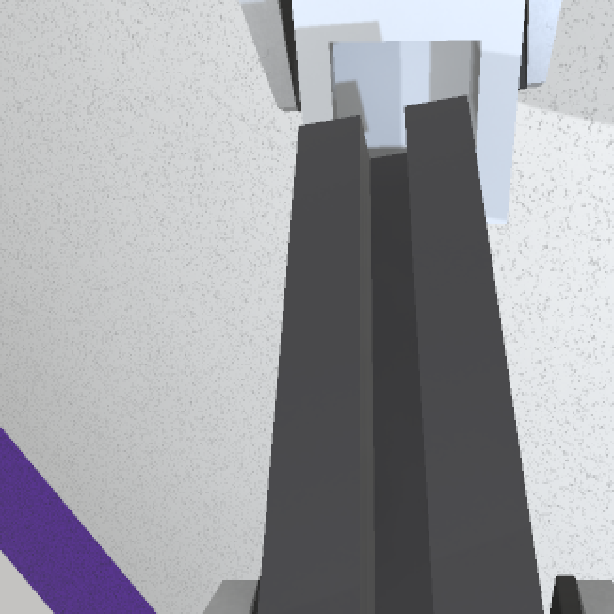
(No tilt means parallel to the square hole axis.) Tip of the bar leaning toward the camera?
Yes
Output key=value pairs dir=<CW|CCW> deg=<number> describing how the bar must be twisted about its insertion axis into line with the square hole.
dir=CW deg=10
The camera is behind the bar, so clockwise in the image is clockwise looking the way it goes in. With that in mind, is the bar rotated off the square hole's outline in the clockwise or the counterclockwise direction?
It's rotated off in the counterclockwise direction.
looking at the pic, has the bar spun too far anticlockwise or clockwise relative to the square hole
anticlockwise
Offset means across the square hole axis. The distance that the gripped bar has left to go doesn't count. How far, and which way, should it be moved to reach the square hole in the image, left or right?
3 mm right
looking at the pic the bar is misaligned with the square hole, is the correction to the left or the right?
to the right
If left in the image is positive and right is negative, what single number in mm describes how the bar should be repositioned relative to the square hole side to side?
-3 mm
